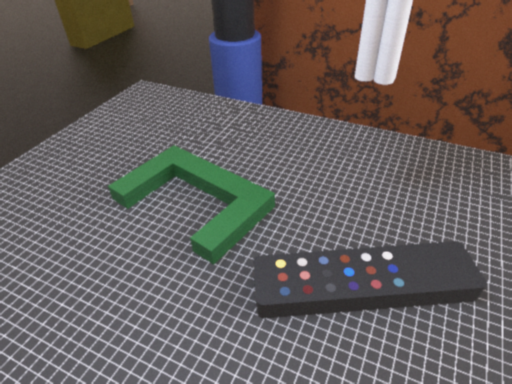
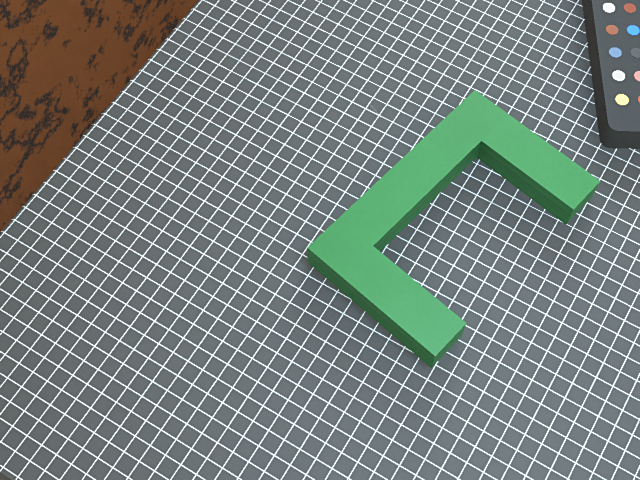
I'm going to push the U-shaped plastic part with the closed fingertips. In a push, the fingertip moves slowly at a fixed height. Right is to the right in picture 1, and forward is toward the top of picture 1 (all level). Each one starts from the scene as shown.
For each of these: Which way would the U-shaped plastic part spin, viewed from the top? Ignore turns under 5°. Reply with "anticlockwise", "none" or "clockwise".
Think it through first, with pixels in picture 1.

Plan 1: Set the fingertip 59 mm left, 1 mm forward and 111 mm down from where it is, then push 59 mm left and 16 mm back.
Center of mass: (198, 190)
Path: (290, 190) to (227, 203)
Looking along the push, its line passes 25 mm left of the center of mass.
Pushing on the left turns it clockwise.
Answer: clockwise

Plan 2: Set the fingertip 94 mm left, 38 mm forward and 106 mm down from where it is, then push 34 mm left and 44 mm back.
Center of mass: (198, 190)
Path: (253, 163) to (216, 193)
Looking along the push, its line passes 20 mm left of the center of mass.
Pushing on the left turns it clockwise.
Answer: clockwise

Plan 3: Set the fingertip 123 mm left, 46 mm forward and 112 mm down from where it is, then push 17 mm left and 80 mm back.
Center of mass: (198, 190)
Path: (225, 164) to (200, 220)
Looking along the push, its line passes 14 mm left of the center of mass.
Pushing on the left turns it clockwise.
Answer: clockwise
